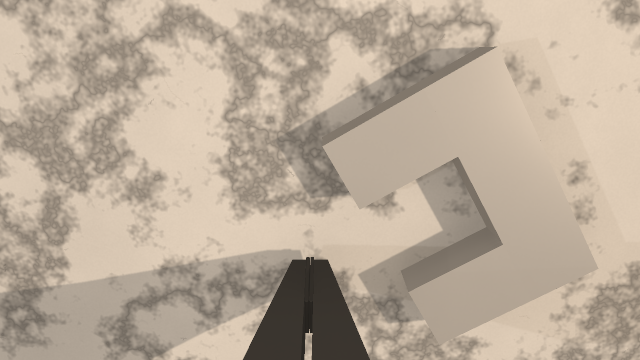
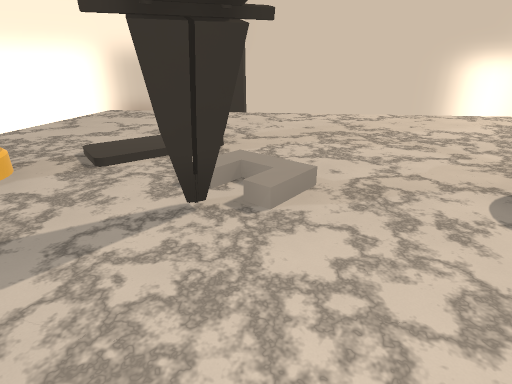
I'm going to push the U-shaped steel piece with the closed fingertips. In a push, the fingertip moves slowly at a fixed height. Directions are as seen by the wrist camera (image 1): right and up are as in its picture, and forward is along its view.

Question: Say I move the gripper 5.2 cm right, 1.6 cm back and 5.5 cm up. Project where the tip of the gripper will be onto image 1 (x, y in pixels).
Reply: (473, 108)

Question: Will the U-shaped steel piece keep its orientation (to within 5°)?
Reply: No.

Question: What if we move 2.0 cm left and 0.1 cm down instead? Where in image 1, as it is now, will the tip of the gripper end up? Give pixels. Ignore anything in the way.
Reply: (254, 275)

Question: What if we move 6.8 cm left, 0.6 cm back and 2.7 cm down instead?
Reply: (108, 355)
